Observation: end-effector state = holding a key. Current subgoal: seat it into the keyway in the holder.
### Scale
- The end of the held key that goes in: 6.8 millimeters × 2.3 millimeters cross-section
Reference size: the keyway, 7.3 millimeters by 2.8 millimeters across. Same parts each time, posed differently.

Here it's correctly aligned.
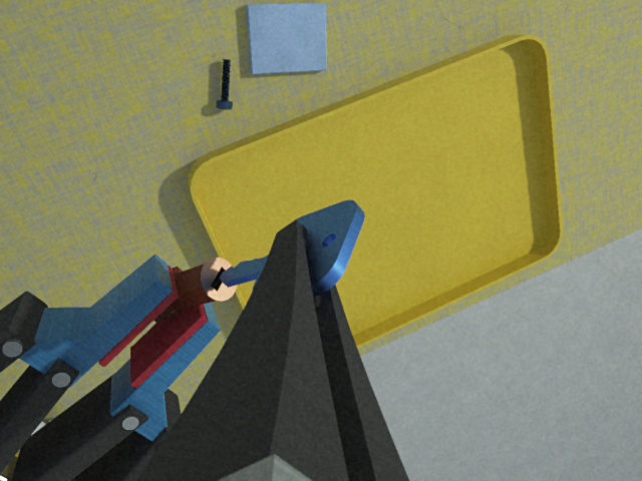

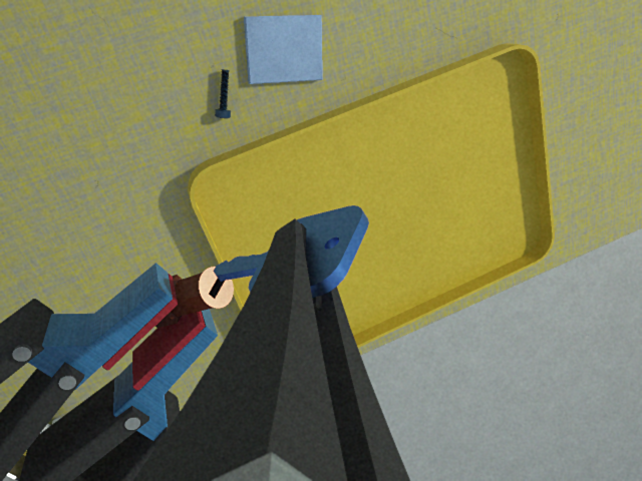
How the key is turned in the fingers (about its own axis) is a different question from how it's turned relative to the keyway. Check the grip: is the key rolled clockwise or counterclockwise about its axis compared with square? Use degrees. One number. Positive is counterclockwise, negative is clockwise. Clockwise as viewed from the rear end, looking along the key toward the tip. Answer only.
-4.0
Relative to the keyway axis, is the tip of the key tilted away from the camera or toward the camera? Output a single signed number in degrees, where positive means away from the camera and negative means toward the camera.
-3.2
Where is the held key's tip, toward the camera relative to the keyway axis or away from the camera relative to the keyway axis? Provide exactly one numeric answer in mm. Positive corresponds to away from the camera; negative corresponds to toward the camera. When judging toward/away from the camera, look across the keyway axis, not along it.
-6.2
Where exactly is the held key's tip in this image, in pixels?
(217,271)

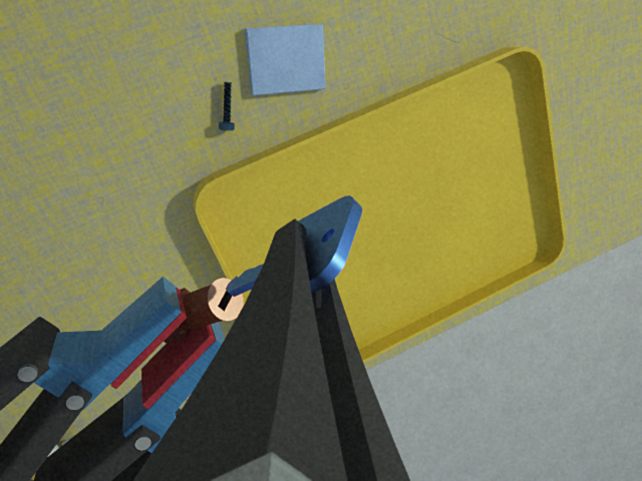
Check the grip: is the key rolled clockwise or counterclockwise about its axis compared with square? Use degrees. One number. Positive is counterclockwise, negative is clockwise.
-0.2
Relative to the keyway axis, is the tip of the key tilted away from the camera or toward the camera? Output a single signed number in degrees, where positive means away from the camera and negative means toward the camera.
+0.4
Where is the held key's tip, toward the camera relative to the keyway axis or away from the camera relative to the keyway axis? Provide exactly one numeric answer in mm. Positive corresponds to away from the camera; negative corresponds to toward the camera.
-2.1
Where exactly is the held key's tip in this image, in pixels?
(229,288)

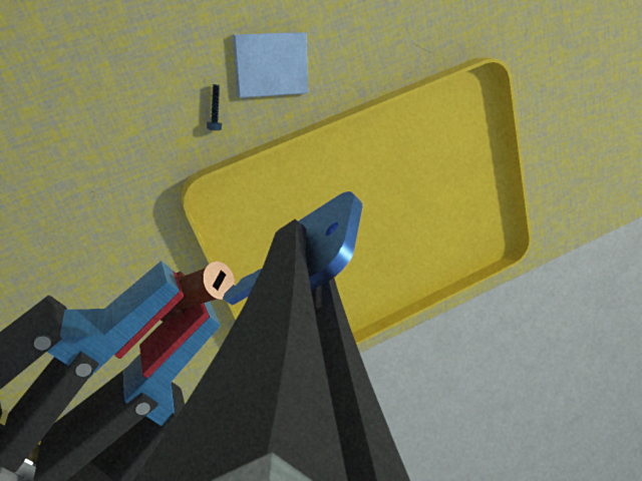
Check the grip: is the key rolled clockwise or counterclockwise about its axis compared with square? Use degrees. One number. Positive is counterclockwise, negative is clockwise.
-0.4
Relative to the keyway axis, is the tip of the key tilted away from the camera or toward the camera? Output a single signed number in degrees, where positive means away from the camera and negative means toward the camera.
-3.5
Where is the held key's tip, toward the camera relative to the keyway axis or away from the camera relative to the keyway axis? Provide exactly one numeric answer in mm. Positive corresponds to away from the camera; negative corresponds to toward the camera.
-17.8
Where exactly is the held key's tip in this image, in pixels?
(226,297)

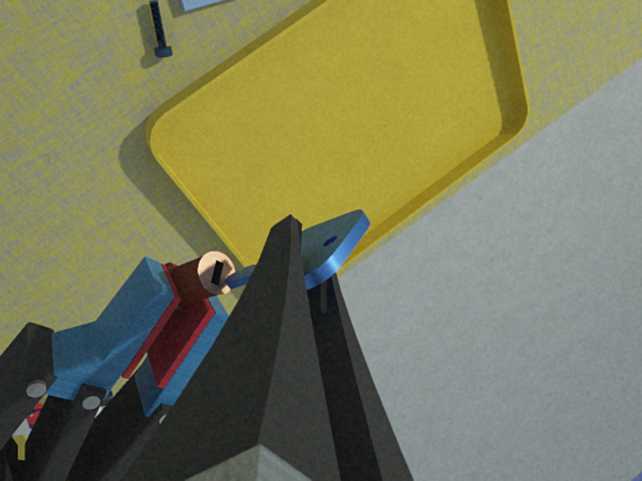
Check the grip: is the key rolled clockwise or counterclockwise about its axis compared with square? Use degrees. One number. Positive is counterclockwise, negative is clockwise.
-13.1
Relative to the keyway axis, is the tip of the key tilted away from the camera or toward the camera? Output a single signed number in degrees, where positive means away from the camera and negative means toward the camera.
+0.6
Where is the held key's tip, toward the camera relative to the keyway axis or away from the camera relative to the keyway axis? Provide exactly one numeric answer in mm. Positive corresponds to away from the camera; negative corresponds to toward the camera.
+1.6
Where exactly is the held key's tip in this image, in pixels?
(228,281)

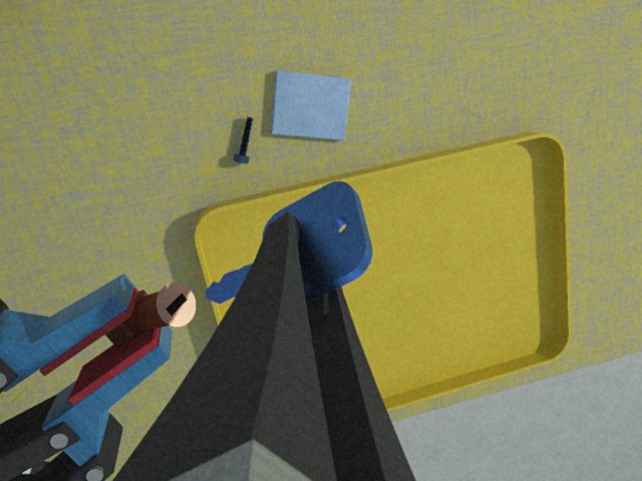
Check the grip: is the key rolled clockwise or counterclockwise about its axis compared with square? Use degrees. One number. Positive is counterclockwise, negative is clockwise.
+19.3
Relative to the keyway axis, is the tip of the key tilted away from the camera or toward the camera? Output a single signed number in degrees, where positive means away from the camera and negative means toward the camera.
-19.1
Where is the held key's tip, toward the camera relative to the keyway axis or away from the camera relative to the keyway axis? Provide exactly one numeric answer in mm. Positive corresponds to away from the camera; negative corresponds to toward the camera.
-0.1
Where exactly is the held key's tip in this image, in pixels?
(208,296)

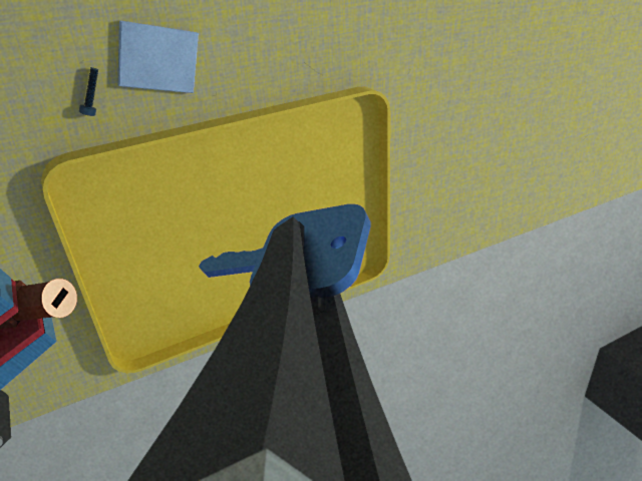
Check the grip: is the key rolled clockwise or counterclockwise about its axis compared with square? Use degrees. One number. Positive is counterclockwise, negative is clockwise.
+0.8
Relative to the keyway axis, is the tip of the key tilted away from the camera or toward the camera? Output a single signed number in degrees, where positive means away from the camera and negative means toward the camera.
0.0
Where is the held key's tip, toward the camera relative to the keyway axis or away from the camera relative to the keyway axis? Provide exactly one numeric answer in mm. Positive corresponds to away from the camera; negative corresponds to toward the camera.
-2.2
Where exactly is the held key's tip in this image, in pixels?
(202,266)

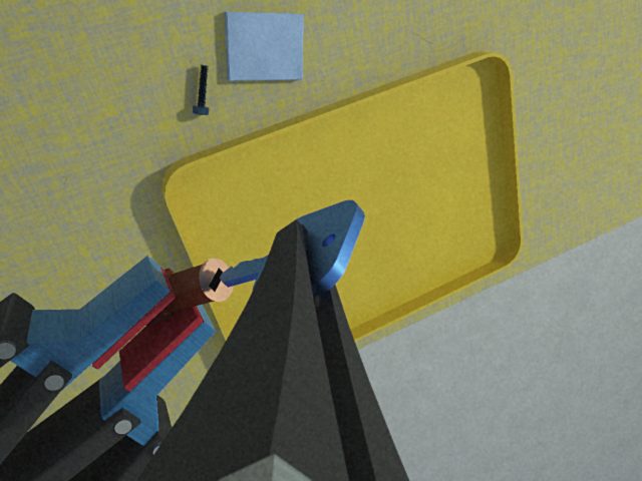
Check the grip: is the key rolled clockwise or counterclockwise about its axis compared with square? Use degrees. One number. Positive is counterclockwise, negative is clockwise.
0.0
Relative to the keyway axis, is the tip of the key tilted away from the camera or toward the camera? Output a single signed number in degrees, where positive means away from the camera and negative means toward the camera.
+5.1
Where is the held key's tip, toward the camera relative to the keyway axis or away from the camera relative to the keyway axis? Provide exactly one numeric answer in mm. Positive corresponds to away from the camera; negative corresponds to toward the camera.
0.0
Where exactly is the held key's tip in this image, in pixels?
(223,277)
